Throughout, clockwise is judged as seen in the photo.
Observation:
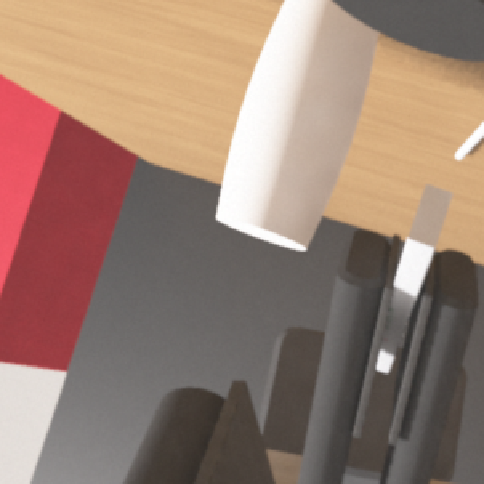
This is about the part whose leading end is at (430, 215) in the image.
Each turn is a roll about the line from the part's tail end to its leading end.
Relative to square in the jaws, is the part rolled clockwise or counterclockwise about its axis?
Clockwise
